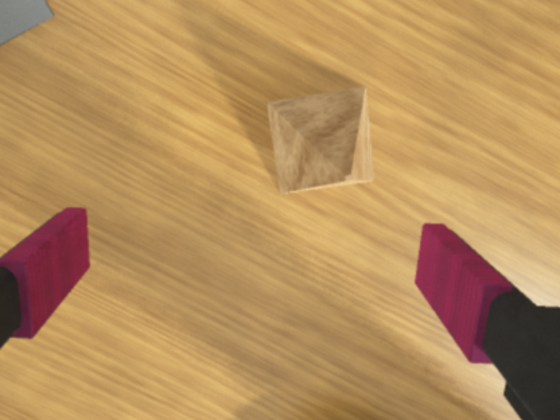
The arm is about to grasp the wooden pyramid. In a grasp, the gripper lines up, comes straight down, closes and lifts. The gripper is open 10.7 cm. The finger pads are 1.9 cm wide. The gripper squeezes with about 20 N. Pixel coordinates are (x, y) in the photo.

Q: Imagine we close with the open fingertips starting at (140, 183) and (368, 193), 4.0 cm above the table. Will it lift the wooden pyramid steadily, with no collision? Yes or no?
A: Yes
